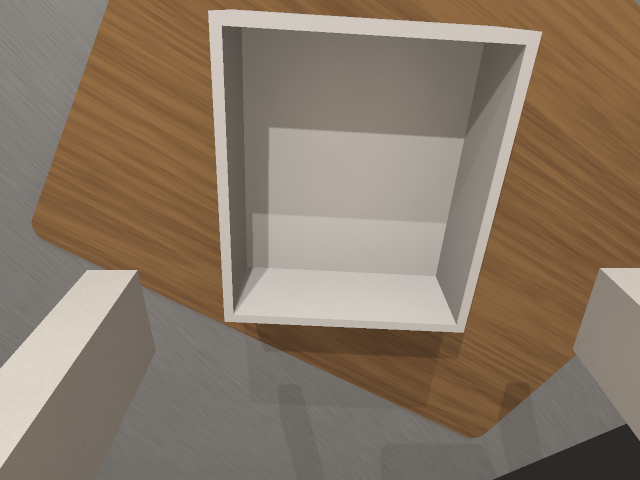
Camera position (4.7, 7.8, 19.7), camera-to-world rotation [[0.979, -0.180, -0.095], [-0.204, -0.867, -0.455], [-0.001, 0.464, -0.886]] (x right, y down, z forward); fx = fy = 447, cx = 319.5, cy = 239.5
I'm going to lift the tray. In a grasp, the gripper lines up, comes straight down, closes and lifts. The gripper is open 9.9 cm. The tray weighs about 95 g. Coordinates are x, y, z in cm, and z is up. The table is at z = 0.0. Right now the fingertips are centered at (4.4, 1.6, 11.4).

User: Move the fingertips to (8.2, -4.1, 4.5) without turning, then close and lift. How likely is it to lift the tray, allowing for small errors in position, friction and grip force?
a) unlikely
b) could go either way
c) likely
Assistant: a

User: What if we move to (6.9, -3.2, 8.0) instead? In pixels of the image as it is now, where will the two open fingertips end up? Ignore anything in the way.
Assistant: (304, 351) and (596, 350)

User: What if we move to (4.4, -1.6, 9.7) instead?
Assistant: (209, 362) and (546, 361)

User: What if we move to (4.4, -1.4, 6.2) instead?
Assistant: (229, 290) and (502, 288)

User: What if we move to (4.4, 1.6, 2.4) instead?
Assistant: (224, 176) and (467, 175)

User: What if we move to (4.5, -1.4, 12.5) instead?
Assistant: (185, 435) and (602, 433)

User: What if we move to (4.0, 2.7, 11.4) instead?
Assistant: (114, 274) and (565, 272)
